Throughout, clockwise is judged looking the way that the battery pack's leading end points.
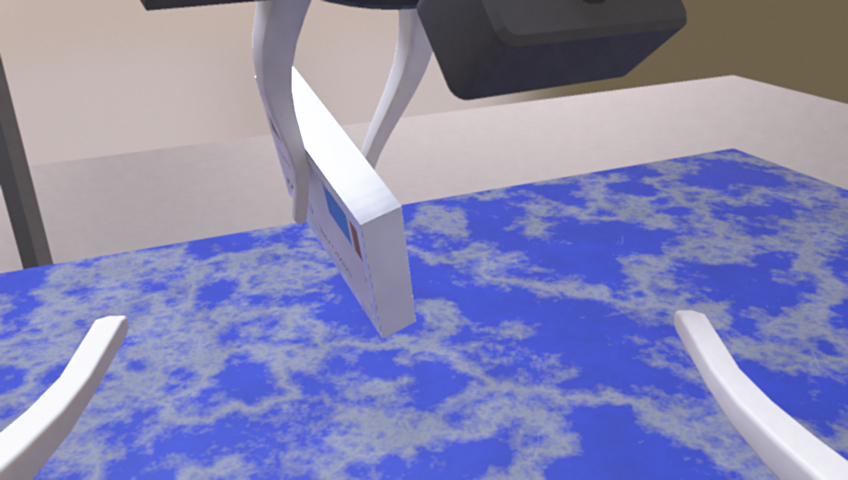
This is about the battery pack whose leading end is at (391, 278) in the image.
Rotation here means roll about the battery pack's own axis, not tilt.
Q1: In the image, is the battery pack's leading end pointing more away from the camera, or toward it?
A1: Toward

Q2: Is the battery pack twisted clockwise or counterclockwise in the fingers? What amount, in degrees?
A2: Clockwise, 15 degrees
